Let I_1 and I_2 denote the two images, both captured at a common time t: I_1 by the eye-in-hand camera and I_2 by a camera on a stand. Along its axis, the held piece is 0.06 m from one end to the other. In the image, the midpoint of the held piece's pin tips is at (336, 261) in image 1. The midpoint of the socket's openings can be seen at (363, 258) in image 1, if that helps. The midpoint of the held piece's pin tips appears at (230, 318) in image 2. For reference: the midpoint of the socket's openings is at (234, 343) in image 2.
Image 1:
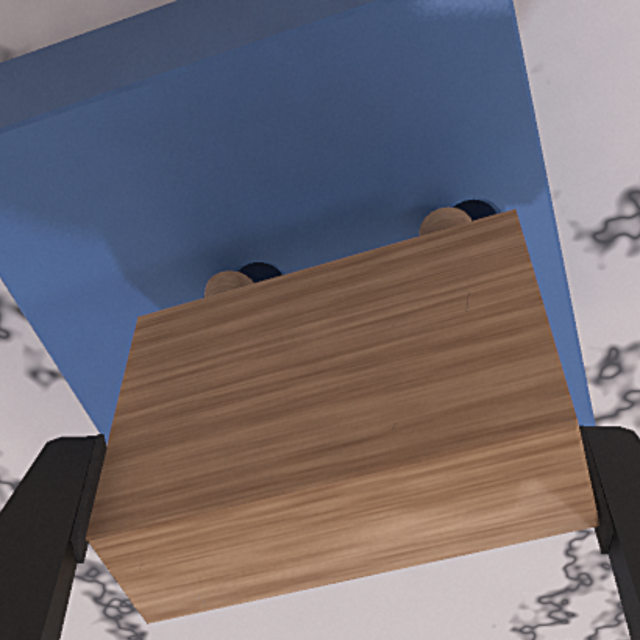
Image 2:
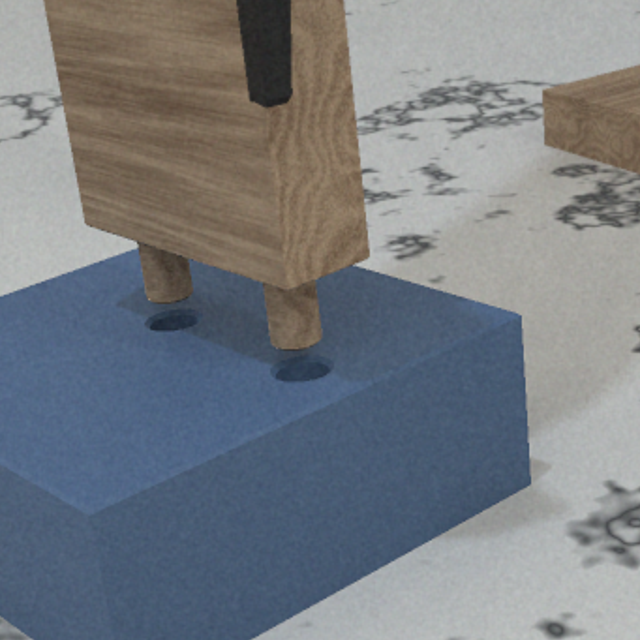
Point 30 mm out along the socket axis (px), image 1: (369, 370)
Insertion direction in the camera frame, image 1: [-0.01, -0.67, 0.74]
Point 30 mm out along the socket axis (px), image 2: (209, 172)
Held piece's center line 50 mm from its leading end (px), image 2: (187, 25)
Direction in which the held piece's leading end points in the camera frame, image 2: [0.10, 0.89, 0.43]
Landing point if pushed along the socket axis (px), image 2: (232, 333)
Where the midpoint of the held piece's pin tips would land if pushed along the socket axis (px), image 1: (336, 252)
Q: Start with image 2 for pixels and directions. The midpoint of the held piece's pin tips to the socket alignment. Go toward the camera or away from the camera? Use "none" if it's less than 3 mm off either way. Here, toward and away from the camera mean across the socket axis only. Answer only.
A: Toward
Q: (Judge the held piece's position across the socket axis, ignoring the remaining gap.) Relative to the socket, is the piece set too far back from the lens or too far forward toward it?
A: Too far back from the lens, 4.6 mm.
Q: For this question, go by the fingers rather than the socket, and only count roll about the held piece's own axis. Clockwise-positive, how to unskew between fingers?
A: +17°
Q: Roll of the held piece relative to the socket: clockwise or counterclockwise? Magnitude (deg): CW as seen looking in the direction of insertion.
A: 0°
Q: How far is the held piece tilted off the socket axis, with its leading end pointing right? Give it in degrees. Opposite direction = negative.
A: 0
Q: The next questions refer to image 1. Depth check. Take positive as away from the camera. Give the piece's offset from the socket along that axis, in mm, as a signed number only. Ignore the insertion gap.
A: -1.4
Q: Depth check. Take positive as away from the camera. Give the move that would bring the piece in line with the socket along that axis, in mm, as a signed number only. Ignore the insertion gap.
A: +1.4
